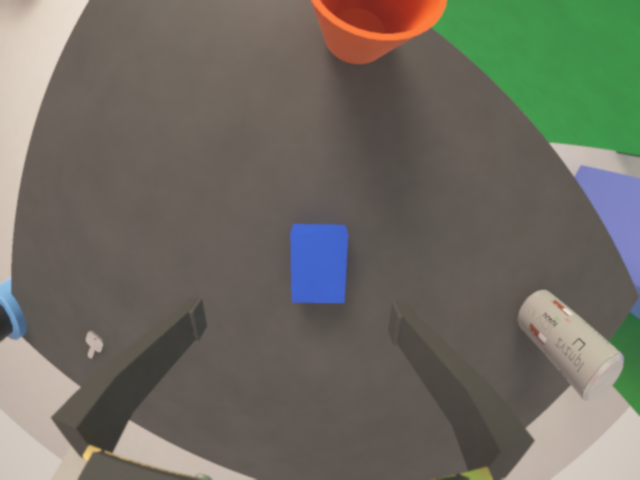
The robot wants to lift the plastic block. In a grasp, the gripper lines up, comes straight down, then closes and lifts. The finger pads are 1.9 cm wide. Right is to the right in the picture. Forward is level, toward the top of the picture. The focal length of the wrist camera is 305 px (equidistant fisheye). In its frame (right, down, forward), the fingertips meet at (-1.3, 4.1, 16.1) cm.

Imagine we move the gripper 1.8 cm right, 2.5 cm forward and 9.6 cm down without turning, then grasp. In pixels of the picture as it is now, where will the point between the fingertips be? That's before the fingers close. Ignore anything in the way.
(325, 224)

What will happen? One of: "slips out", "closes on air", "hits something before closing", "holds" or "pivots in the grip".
holds

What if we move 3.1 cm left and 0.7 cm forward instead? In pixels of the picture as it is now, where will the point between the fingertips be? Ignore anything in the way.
(237, 304)

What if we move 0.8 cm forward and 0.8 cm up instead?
(293, 312)

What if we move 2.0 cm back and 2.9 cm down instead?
(299, 317)

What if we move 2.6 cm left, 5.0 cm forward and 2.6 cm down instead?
(250, 214)

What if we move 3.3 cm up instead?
(290, 356)

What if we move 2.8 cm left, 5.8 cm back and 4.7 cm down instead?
(266, 344)

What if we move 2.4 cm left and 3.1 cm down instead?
(261, 289)
